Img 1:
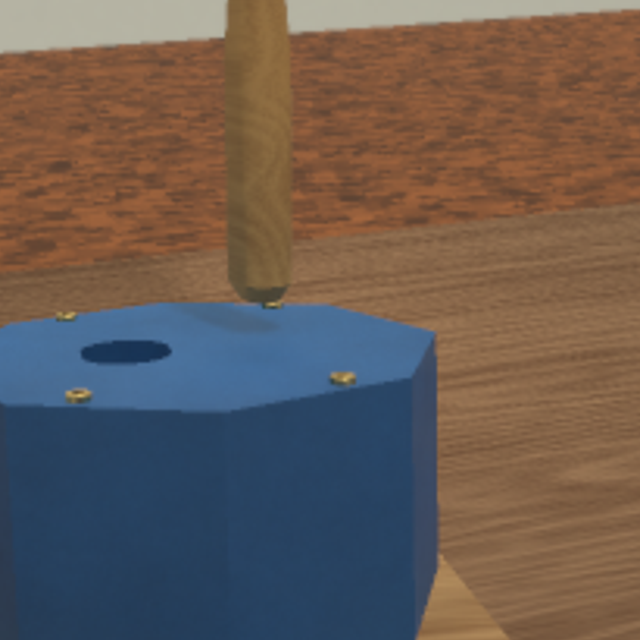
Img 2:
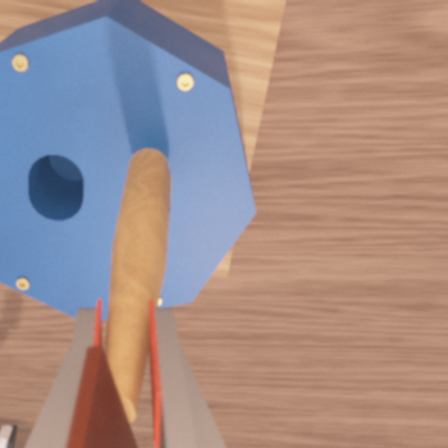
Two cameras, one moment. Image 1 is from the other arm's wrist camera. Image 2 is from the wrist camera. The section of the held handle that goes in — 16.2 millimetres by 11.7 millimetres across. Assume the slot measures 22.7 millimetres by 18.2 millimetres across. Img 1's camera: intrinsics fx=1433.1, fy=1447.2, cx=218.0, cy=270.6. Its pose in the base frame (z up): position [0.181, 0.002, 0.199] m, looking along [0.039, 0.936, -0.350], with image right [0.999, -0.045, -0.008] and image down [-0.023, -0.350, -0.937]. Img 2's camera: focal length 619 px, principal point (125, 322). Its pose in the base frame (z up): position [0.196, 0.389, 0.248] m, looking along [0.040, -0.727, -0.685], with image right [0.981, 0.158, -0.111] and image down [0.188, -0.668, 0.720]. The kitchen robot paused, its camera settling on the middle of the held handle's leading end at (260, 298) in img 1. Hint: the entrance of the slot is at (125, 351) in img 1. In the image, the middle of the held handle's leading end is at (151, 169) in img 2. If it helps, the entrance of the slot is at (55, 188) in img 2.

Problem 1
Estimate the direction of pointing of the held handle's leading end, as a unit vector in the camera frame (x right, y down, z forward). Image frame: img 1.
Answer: [0.02, 0.98, 0.20]

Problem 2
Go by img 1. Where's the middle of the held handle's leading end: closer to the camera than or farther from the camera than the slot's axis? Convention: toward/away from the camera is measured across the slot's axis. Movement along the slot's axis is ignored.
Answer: farther

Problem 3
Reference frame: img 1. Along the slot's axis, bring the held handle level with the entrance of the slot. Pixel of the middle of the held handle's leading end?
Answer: (260, 330)

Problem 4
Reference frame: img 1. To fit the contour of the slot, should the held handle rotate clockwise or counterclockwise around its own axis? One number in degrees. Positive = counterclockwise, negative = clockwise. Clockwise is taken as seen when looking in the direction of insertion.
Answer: -19

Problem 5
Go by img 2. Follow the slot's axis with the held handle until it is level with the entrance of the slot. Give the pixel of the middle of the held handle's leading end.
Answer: (152, 161)

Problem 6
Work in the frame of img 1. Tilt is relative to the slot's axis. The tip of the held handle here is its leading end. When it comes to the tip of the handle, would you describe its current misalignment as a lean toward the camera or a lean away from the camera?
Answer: Away

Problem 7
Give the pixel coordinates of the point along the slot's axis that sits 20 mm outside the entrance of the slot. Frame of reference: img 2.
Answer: (43, 215)

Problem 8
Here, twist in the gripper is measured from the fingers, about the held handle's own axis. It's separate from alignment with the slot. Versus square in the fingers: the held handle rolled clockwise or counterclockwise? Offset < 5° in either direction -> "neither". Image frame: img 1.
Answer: counterclockwise

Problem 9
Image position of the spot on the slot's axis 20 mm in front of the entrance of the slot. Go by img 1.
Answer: (121, 253)

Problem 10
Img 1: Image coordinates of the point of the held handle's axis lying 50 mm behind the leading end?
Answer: (257, 60)

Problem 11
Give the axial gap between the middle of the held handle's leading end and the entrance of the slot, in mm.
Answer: 6.8 mm

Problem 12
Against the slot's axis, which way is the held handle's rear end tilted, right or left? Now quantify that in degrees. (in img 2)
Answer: right, 1°

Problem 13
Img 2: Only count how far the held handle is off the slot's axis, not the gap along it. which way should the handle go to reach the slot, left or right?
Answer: left

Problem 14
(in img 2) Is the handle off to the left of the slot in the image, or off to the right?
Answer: It's off to the right.
